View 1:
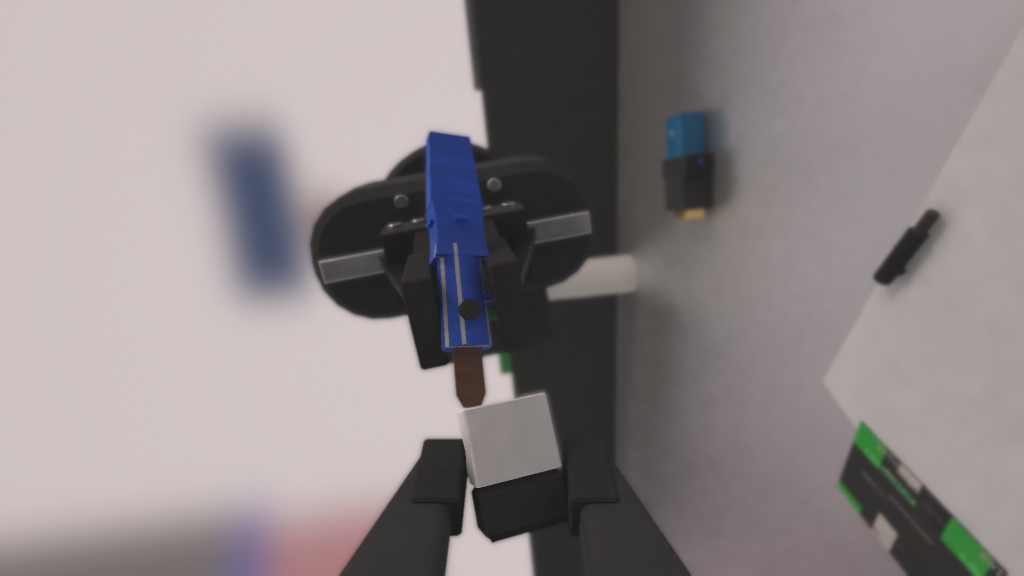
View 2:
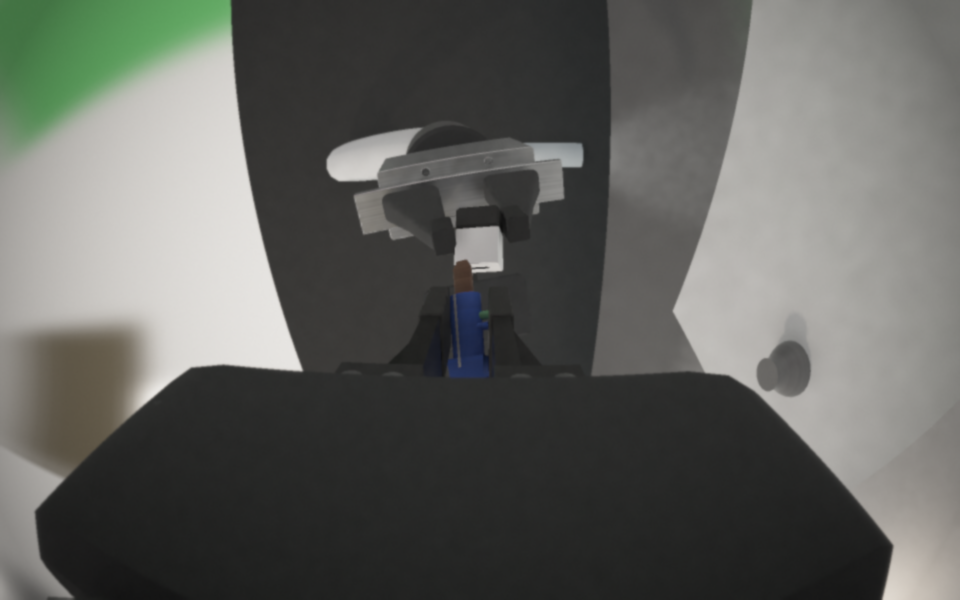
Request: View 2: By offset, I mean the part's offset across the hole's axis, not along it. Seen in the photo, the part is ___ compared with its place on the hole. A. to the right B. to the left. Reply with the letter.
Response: B
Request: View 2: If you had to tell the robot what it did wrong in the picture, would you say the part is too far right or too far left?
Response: I'd say it's too far left.
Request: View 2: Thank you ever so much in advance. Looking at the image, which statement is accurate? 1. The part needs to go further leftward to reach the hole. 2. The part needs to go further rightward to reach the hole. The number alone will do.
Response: 2
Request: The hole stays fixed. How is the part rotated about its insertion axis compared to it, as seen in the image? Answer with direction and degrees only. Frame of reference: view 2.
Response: counterclockwise 11 degrees
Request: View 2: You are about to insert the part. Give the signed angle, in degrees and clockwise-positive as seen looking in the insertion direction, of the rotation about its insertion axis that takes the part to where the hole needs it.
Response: +11°
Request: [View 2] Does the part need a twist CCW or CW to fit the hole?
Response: It needs an 11° twist CW.
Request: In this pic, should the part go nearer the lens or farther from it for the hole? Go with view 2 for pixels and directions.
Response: Farther
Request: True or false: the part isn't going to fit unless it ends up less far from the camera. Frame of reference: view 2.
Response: False
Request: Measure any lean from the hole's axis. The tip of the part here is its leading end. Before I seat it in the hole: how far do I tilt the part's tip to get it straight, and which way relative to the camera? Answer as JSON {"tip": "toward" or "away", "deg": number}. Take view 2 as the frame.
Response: {"tip": "toward", "deg": 5}
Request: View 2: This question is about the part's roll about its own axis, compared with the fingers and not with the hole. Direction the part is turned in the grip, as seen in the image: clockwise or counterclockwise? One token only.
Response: counterclockwise
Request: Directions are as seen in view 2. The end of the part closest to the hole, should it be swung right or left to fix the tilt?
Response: It should be swung right.
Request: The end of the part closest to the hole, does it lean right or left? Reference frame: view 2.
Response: It leans left.
